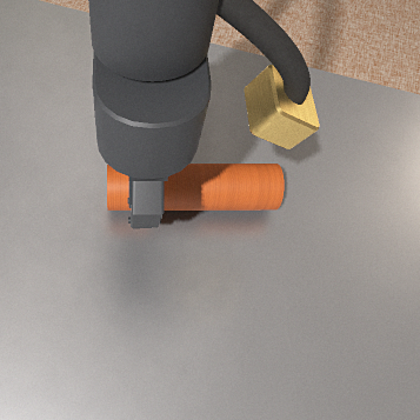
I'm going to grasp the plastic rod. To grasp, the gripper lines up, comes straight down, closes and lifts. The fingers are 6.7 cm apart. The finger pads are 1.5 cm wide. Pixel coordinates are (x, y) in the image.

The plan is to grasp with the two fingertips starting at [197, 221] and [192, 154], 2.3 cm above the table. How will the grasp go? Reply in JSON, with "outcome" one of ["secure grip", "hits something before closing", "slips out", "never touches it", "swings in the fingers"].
{"outcome": "secure grip"}
